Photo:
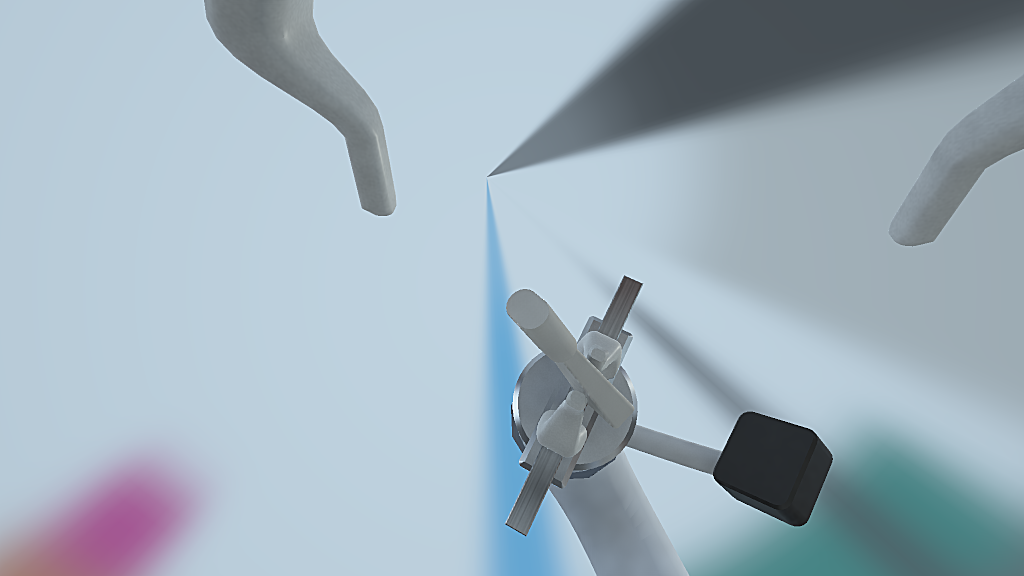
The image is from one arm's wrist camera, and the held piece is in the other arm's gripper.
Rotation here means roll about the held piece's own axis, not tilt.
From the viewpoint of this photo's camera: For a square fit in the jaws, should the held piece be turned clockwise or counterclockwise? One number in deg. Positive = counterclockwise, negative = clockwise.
+19
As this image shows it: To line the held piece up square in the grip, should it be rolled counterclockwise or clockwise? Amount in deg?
counterclockwise, 19 degrees
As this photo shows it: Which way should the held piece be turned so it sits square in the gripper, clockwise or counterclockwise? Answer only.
counterclockwise
